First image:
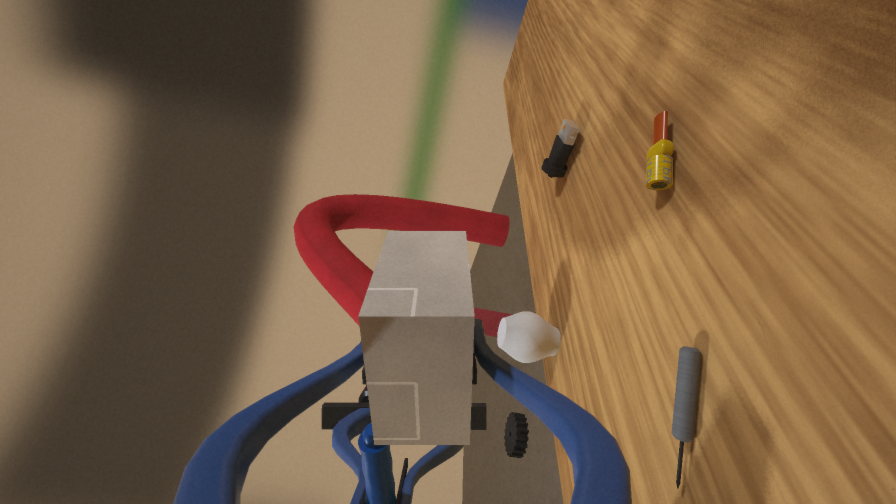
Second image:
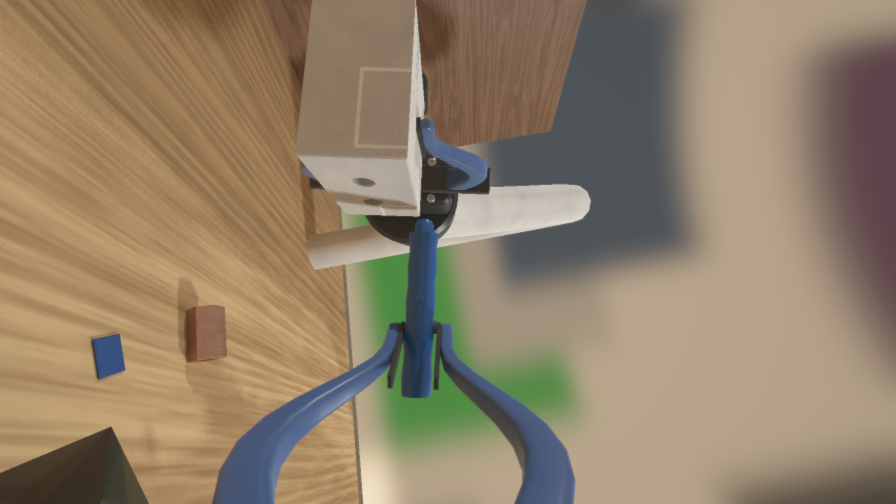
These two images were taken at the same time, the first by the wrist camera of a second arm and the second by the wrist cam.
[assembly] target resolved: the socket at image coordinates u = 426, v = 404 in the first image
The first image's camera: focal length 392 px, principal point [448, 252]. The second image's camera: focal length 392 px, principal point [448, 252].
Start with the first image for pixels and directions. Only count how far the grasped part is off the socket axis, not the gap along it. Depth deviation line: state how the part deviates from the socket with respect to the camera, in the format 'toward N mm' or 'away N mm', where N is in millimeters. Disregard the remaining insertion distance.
toward 3.2 mm
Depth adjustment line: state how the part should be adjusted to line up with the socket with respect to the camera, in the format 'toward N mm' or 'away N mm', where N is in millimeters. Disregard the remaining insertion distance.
away 3.2 mm
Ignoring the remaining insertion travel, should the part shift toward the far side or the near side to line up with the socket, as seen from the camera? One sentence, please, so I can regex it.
It should shift toward the far side.
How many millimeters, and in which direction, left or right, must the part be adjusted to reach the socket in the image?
19.5 mm, right
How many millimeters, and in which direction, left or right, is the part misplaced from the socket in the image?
19.5 mm, left
